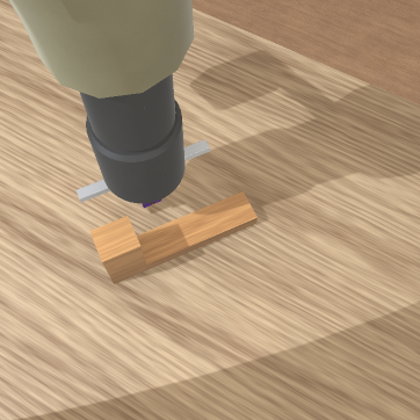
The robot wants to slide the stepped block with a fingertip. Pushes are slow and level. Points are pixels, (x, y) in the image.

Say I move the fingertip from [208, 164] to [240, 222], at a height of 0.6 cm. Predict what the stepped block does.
It slides, and turns clockwise by about 20° (seen from above).
